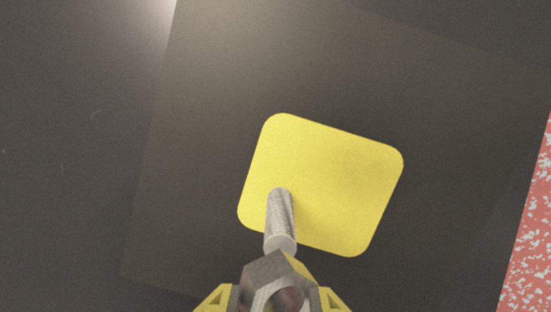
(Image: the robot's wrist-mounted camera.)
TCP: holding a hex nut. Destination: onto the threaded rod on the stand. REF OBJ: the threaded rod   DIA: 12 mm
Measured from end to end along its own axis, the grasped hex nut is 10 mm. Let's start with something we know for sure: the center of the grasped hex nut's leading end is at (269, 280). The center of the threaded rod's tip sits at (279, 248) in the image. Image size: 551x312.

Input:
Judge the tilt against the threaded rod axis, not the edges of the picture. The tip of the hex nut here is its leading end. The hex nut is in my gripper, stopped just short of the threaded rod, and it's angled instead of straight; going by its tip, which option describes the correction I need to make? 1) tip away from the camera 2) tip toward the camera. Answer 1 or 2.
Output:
1

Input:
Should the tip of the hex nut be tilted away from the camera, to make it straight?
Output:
Yes

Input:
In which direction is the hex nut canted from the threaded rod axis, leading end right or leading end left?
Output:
left

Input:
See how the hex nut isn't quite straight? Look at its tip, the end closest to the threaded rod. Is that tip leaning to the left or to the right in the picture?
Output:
Left

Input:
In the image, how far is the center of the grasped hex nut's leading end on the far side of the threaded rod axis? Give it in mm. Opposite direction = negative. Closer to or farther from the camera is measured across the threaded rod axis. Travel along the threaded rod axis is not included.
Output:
0

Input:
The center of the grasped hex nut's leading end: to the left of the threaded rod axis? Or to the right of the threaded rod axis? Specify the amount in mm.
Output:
left, 3 mm

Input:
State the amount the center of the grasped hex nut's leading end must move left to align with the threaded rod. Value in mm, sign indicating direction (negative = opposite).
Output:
-3

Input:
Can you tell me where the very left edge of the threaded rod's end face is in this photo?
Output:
(263, 248)

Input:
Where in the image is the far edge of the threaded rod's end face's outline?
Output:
(279, 263)

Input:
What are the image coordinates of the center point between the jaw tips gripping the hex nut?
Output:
(274, 293)

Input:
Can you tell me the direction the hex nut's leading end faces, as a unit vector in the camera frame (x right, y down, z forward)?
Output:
[-0.38, -0.33, 0.87]

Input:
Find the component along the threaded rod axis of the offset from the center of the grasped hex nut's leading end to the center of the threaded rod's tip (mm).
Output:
17 mm

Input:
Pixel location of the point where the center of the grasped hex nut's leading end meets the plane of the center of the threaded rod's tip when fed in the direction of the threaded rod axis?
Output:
(271, 248)

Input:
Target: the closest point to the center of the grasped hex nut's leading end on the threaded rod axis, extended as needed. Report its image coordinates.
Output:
(279, 280)
